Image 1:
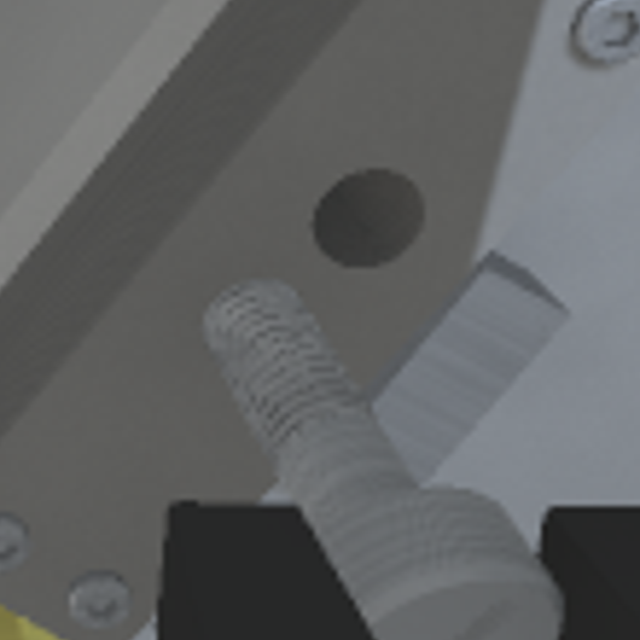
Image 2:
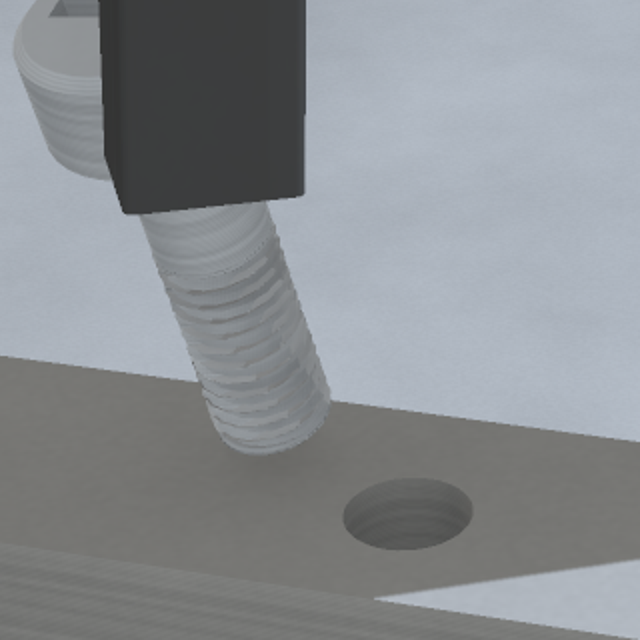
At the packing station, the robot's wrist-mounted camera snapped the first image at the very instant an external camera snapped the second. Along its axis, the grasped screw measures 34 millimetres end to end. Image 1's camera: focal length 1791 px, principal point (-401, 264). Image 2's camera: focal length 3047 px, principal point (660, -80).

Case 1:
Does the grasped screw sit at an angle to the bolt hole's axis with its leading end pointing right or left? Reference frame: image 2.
Right
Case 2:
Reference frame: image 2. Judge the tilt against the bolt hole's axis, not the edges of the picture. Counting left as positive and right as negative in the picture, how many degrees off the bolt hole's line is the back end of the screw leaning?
11.3°
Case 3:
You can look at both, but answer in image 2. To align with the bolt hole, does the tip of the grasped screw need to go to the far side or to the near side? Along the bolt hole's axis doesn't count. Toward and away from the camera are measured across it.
Near side
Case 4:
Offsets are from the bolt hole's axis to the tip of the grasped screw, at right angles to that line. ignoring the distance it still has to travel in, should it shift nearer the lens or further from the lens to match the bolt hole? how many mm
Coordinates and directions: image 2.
nearer the lens, 8 mm
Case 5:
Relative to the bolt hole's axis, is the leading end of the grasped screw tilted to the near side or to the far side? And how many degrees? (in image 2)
10.4 degrees to the far side
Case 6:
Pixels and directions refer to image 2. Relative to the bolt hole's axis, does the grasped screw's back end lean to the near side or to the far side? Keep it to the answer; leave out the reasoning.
Near side
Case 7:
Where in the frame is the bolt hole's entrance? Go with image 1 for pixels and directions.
(368, 219)
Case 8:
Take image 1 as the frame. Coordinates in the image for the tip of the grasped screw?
(250, 316)
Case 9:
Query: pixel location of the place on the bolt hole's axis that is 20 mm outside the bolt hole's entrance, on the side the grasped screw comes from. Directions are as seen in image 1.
(463, 336)
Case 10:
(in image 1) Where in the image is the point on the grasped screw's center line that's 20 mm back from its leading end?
(357, 498)
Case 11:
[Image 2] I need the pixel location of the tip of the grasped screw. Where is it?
(275, 415)
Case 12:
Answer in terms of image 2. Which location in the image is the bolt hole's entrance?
(408, 513)
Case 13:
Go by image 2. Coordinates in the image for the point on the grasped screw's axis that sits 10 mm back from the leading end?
(235, 303)
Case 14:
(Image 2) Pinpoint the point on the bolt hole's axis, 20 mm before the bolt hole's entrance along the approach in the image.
(394, 238)
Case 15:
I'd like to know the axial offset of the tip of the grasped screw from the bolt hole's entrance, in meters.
0.003
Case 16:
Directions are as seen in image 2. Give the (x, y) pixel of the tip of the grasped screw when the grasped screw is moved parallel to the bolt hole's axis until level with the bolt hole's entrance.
(278, 459)
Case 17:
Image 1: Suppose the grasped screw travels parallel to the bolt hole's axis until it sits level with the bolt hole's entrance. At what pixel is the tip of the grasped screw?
(239, 297)
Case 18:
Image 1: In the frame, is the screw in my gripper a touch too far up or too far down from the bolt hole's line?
down
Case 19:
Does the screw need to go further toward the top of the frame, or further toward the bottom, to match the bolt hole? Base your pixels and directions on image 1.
Further toward the top
